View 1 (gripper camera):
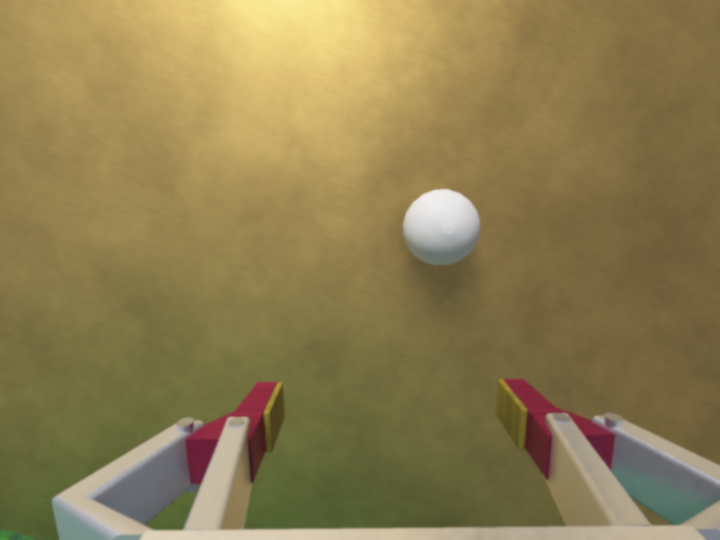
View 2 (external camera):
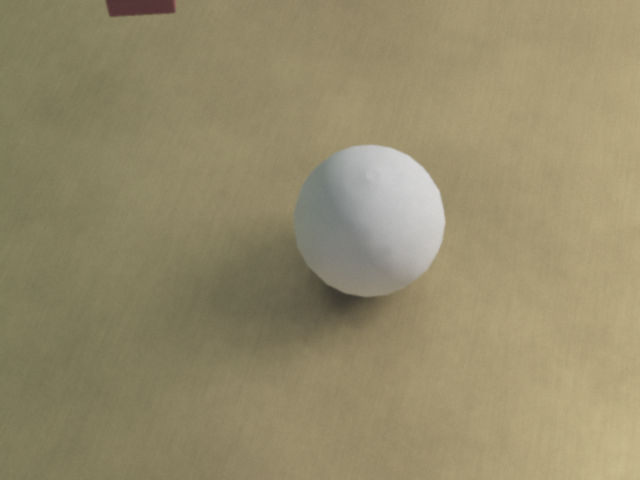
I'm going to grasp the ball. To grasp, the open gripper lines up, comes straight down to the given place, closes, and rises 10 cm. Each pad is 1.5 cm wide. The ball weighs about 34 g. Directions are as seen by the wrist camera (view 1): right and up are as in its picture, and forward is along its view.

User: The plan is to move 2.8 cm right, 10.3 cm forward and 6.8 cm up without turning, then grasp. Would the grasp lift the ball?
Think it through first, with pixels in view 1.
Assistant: Open fingertips: (358, 242) and (478, 240)
Their height above the table: 1.2 cm
Way in: clear.
The fingers overlap it by 3.6 cm from their tips.
Width at the pads: 4.6 cm
Once gripped, the pads press on it about 10° from head-on.
Weight: about 34 g
Center of mass: (440, 228), 1.0 cm horizontally from the middle of where it's gripped
The pads can hold that.
Answer: Yes.
